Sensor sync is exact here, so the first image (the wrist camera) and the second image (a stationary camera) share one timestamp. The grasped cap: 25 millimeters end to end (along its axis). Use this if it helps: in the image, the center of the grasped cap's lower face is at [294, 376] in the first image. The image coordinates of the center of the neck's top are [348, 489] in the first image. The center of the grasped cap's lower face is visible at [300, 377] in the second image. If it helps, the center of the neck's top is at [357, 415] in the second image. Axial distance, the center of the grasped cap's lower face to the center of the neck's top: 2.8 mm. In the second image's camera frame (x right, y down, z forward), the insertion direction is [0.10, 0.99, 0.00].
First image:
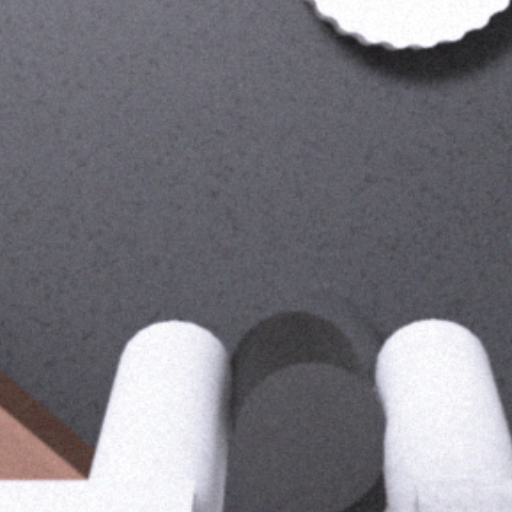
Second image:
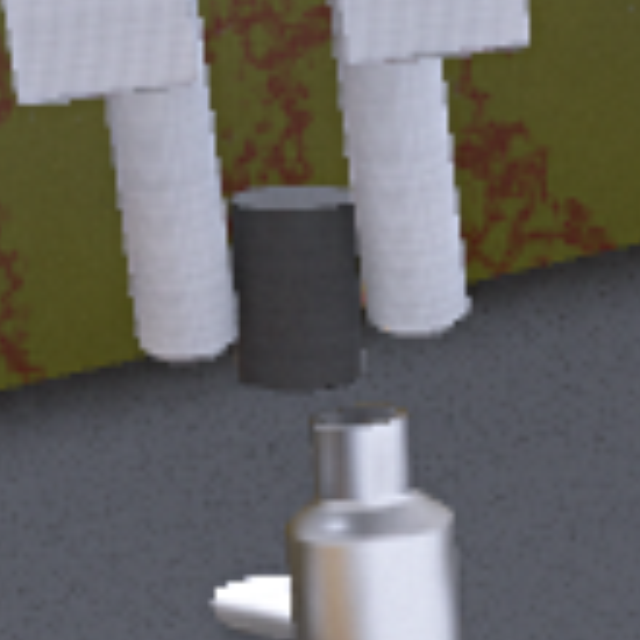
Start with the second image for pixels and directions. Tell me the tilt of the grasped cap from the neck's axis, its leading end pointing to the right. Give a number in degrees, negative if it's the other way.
-3.5
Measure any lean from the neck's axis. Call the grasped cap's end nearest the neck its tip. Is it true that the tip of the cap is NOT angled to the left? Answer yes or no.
no
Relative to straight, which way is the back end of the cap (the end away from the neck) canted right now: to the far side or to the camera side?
Camera side
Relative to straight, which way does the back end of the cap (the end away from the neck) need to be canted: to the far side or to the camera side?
Far side
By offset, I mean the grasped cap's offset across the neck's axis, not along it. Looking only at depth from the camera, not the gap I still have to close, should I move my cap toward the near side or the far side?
Toward the near side.
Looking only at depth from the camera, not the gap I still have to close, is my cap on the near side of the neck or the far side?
It's on the far side.
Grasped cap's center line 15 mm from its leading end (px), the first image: [304, 412]
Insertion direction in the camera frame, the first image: [0.00, 0.02, 1.00]
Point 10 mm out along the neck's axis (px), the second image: [350, 340]
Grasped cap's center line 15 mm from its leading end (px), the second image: [295, 269]
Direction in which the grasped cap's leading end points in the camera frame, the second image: [0.04, 1.00, 0.05]
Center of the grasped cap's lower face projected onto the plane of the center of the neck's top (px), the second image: [302, 397]
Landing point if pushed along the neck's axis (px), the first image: [294, 371]
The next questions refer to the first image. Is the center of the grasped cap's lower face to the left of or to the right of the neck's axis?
Left
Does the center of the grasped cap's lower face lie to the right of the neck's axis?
No
